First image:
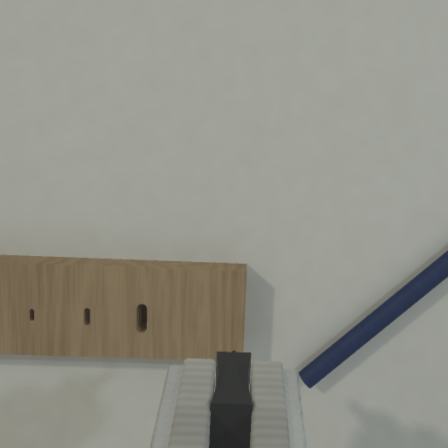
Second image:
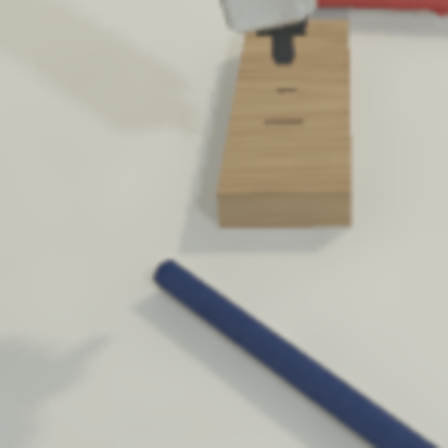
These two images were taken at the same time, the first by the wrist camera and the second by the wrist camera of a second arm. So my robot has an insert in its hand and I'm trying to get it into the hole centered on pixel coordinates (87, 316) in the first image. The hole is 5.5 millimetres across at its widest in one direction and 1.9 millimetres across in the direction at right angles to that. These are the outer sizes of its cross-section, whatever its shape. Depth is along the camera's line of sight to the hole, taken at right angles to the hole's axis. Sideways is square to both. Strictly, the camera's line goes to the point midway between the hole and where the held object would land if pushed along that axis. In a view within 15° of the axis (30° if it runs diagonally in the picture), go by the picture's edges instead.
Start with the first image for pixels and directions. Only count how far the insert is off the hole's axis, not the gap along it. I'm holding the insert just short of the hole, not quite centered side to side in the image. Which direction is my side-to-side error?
Rightward.

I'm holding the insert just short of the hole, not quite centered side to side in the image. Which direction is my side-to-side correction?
Leftward.

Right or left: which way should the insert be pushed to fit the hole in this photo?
It should be pushed to the left.

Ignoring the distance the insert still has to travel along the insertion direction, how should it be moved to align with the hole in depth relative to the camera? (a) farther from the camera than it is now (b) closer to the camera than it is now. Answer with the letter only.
a

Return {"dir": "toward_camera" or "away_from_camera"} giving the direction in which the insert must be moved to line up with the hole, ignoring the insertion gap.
{"dir": "away_from_camera"}
